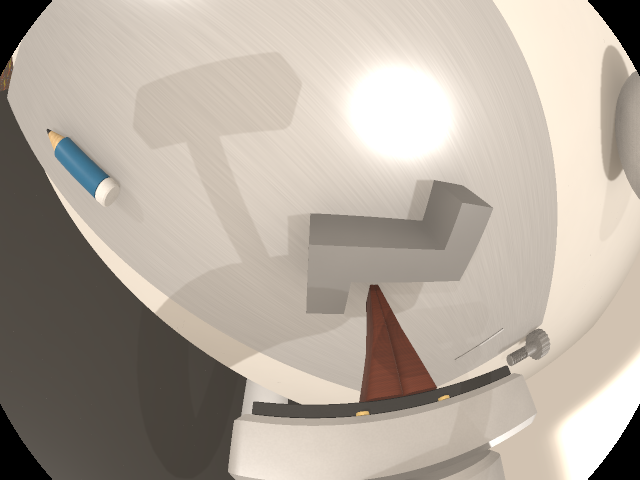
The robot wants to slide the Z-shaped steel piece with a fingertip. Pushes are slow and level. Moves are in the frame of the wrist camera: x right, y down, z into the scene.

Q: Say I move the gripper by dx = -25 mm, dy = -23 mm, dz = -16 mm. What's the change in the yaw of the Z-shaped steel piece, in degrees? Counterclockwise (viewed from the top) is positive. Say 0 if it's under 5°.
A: -16

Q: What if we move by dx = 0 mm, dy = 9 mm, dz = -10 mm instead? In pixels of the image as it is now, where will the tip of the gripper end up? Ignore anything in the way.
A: [374, 311]

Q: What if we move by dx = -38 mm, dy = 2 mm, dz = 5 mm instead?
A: [309, 295]
